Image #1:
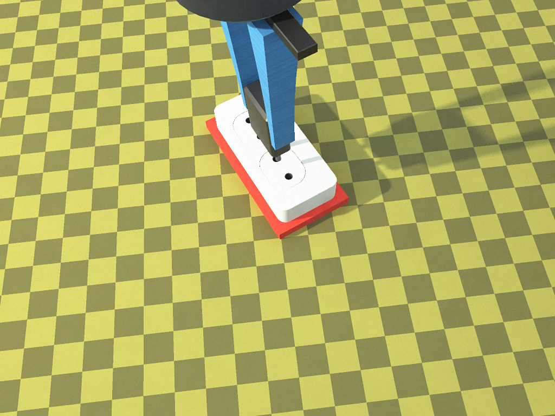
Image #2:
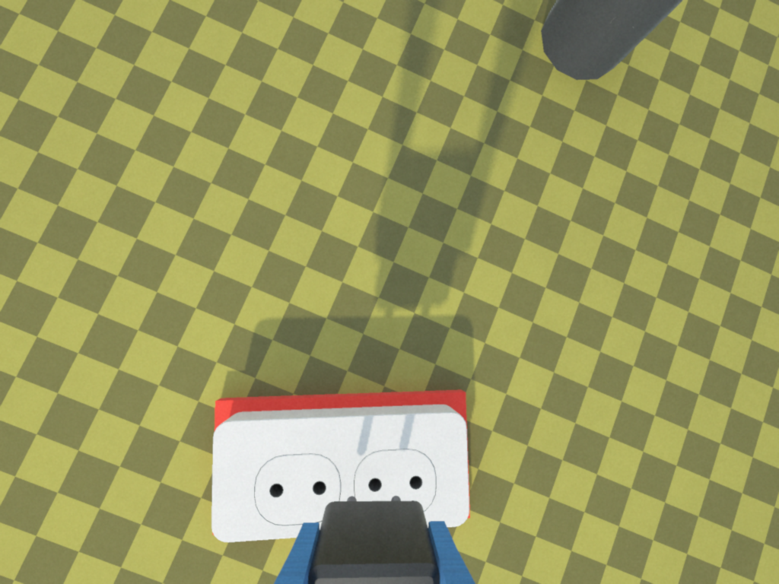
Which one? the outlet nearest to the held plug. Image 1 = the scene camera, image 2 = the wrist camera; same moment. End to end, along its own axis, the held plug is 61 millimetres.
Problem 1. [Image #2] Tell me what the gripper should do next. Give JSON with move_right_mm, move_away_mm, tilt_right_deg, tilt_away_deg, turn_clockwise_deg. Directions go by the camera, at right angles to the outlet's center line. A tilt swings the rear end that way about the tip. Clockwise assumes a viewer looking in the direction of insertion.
{"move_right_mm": 10.9, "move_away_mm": -0.2, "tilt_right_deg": 3, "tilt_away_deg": -2, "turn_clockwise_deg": -2}
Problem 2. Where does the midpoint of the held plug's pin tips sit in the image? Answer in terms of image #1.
(272, 150)
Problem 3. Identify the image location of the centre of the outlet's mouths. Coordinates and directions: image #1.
(282, 167)
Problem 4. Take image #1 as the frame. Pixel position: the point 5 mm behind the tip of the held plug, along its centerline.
(272, 147)
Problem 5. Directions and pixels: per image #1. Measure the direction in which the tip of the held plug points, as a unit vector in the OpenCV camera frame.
[0.09, 0.50, 0.86]
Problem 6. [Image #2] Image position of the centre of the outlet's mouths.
(395, 483)
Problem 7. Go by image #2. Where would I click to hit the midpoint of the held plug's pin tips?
(373, 500)
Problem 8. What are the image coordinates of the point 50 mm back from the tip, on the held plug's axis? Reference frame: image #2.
(374, 574)
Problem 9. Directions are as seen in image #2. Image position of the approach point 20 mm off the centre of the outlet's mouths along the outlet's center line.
(400, 501)
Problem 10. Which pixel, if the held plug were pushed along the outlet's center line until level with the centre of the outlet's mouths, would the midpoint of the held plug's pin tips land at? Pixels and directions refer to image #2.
(372, 490)
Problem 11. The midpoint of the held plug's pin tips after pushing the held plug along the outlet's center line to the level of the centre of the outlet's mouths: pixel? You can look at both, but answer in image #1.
(273, 159)
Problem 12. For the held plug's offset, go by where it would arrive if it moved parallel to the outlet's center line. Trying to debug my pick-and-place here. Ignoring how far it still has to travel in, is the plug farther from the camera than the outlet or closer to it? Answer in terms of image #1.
Farther
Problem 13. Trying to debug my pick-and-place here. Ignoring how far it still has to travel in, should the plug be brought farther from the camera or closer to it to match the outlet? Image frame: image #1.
Closer
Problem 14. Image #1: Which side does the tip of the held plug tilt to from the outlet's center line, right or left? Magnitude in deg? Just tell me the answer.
Right, 3°
